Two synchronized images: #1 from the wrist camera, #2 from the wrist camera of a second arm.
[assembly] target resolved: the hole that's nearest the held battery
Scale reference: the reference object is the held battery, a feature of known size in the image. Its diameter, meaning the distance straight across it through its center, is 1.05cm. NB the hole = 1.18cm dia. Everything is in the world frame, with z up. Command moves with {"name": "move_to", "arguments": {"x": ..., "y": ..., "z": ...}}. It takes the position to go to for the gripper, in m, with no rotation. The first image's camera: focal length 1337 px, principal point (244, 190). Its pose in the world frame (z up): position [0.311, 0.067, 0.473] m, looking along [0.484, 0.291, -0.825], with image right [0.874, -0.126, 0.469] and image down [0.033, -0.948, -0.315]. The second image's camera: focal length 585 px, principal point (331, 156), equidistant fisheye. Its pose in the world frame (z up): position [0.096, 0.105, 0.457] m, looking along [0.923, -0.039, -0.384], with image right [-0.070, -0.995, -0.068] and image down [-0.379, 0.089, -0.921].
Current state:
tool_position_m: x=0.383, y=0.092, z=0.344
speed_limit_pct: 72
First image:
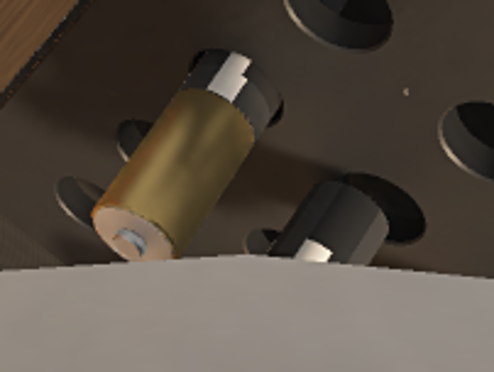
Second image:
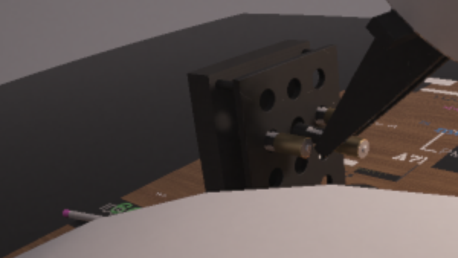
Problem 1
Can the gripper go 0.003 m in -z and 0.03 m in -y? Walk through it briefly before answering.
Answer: Now at x=0.383, y=0.092, z=0.344
Move by x=0.000, y=-0.030, z=-0.003
x: 0.383 + 0.000 = 0.383
y: 0.092 - 0.030 = 0.062
z: 0.344 - 0.003 = 0.341
So: {"name": "move_to", "arguments": {"x": 0.383, "y": 0.062, "z": 0.341}}

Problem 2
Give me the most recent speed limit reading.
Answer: 72%

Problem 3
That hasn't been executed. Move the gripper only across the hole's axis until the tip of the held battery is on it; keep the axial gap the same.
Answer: {"name": "move_to", "arguments": {"x": 0.385, "y": 0.091, "z": 0.346}}
